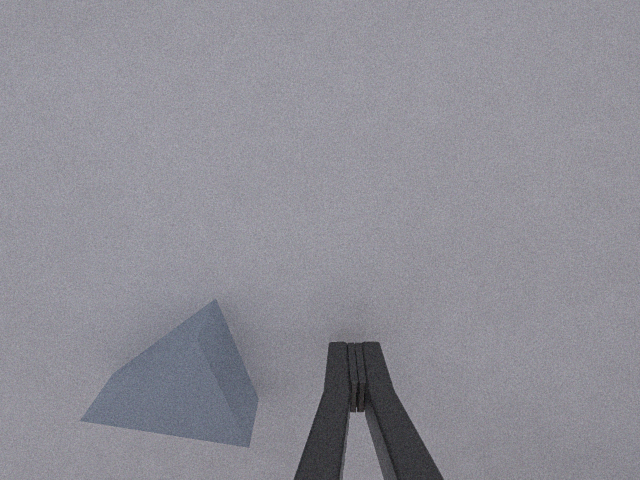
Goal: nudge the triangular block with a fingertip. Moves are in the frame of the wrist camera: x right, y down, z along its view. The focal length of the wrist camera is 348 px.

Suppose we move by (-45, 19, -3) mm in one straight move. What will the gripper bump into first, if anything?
The triangular block
